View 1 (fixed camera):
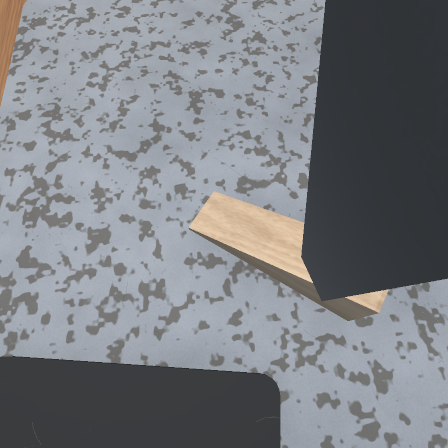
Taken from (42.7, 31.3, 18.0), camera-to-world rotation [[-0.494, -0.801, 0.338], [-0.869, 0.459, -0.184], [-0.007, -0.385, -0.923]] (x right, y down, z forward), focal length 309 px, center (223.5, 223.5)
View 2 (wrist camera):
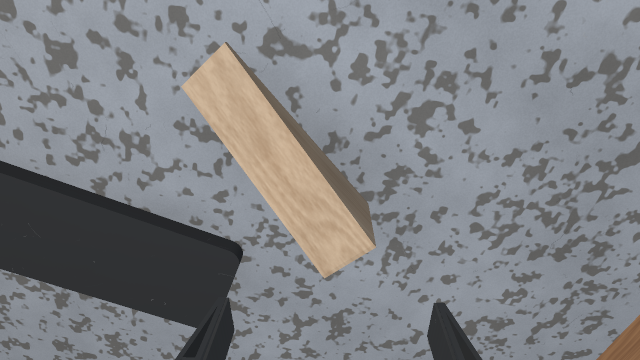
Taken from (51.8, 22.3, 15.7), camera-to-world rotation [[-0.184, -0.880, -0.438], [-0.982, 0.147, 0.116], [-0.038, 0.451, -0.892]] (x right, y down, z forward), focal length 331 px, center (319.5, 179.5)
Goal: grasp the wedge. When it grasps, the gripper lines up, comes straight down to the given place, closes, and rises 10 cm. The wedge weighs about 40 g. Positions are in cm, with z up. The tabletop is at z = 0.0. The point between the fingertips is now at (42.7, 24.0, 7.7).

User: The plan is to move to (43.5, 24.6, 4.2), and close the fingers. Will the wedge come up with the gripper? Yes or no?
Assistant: No

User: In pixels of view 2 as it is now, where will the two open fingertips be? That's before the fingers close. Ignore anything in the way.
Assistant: (235, 237) and (393, 240)
